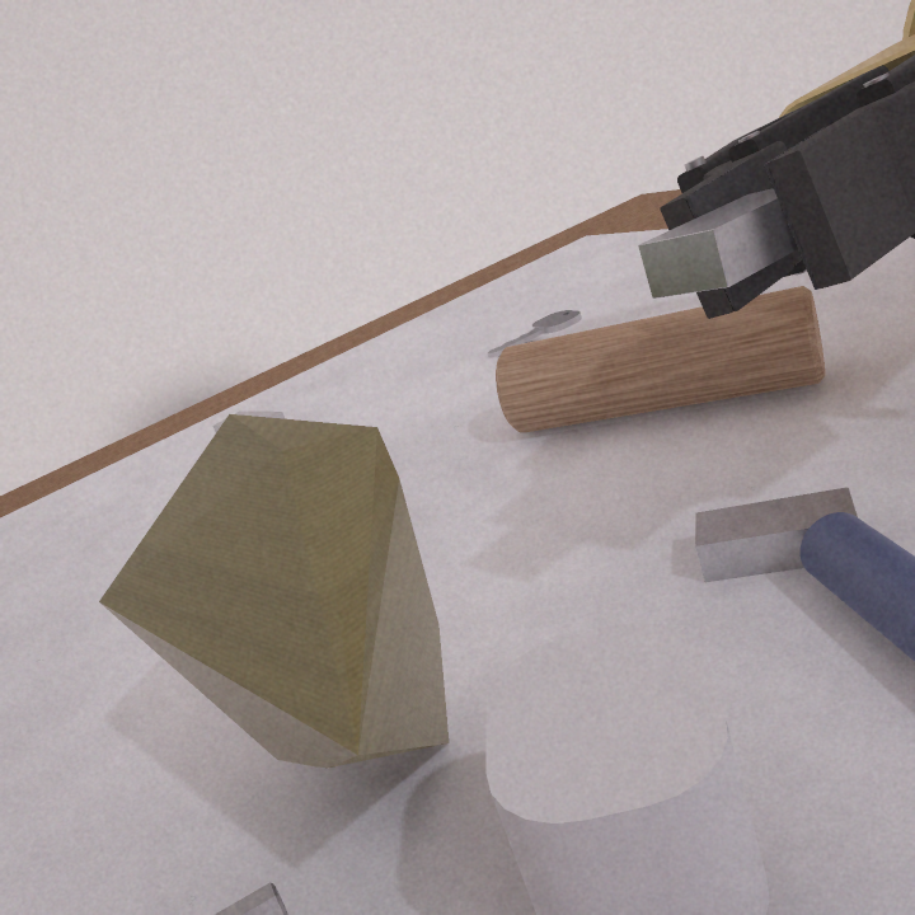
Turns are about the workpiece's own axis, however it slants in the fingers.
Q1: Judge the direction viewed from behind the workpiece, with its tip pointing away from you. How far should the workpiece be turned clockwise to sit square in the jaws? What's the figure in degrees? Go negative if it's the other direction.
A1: 7
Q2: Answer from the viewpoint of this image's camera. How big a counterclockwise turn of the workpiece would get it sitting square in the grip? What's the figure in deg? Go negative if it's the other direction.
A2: 7
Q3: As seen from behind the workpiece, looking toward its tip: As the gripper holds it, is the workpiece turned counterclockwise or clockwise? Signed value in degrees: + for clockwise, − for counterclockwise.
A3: -7
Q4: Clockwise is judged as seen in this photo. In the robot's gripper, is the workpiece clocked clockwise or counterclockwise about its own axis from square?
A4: clockwise
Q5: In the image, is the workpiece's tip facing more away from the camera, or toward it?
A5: toward
